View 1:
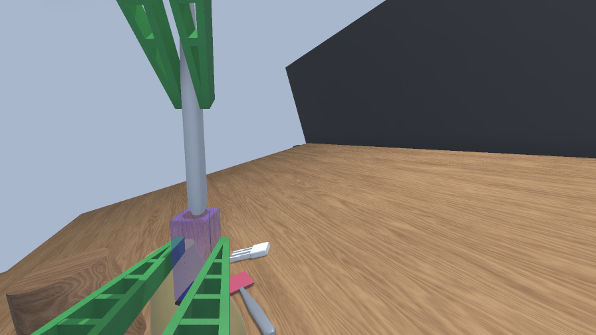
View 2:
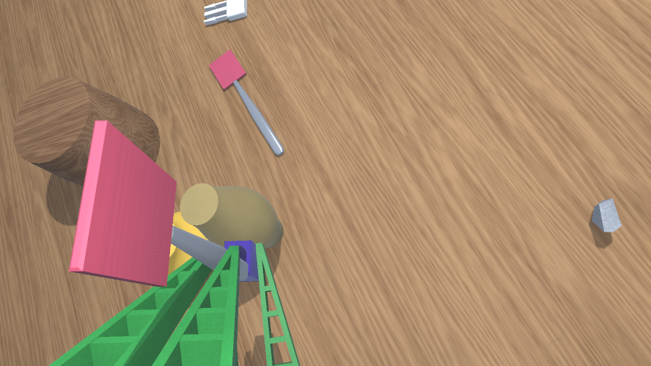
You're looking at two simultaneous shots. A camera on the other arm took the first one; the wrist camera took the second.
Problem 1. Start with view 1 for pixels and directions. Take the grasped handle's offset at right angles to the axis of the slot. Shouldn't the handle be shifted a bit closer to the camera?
No

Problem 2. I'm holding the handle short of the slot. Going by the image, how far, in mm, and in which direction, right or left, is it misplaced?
1 mm, right

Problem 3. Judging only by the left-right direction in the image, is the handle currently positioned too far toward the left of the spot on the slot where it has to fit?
No

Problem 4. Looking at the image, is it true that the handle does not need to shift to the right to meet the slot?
Yes
